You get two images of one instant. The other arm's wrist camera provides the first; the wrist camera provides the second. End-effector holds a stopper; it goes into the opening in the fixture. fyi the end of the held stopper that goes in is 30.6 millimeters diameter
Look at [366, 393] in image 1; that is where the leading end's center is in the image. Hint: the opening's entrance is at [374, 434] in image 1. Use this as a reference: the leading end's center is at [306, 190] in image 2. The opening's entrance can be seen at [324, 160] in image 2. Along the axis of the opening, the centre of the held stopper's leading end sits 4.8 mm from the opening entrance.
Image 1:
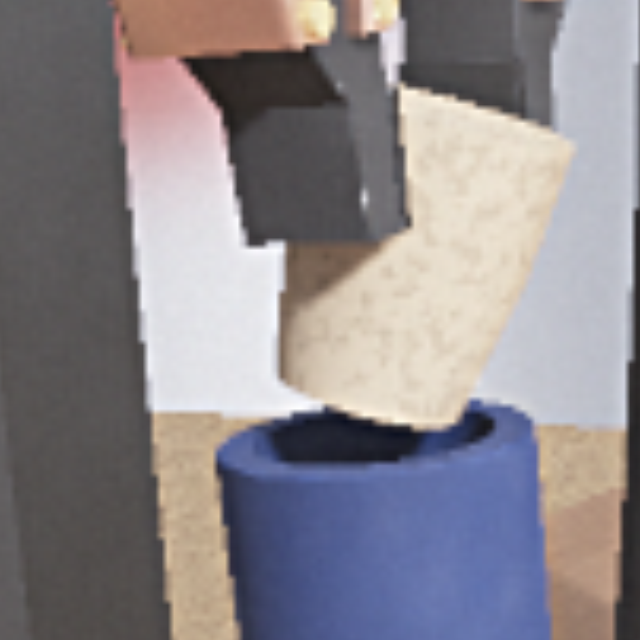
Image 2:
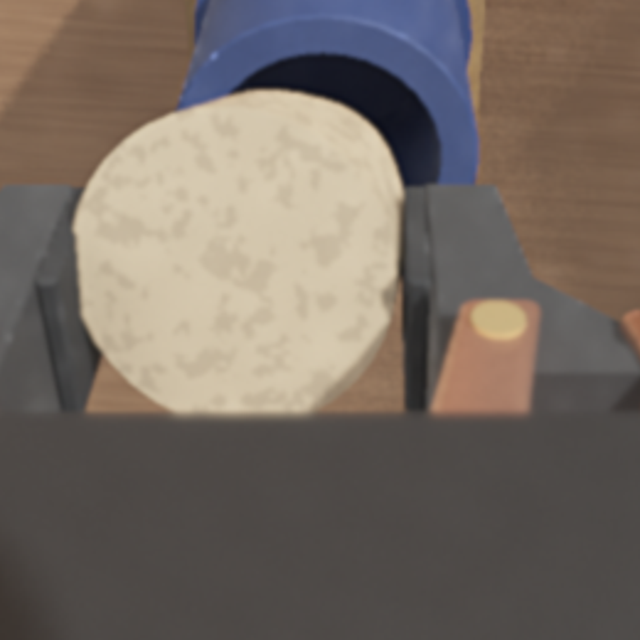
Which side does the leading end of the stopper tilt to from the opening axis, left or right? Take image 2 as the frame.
right
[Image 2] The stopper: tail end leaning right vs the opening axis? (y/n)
no
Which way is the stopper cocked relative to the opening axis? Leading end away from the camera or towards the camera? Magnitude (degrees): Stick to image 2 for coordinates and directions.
away, 18°
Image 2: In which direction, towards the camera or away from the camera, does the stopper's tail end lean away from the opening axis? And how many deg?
towards, 18°
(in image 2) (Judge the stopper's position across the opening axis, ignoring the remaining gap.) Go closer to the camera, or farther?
Closer.
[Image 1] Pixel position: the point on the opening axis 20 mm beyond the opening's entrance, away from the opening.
[358, 282]
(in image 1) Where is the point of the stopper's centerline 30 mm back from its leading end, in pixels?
[429, 172]
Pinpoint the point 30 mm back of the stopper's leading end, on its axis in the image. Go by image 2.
[250, 250]
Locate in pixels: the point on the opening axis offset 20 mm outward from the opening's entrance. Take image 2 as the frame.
[319, 244]
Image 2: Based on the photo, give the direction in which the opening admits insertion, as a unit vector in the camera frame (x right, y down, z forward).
[0.00, -0.56, 0.83]
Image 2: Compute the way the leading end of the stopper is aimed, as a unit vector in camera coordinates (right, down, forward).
[0.14, -0.26, 0.96]
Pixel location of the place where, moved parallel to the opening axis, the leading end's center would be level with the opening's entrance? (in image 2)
[308, 172]
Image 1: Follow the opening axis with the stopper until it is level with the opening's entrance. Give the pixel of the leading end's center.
[370, 429]
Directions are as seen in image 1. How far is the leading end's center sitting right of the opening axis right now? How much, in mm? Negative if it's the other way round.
0
